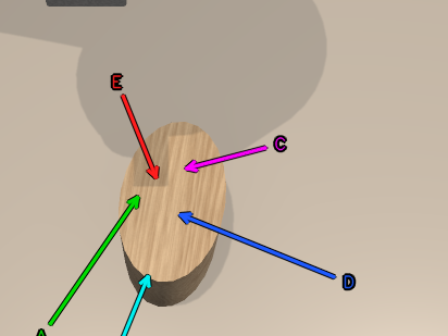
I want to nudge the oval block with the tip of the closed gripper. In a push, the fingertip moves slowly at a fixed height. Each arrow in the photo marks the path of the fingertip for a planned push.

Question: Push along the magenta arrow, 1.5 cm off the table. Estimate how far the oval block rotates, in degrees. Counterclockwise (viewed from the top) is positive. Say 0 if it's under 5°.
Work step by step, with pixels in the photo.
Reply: The push goes from (265, 147) to (186, 168).
In the photo, it goes mostly left.
The center of mass is at (171, 216). Projected to the push's height, it's at (171, 221).
The push's line passes above the center of mass.
Pushing left, above the center of mass, turns it counterclockwise.
Answer: 26
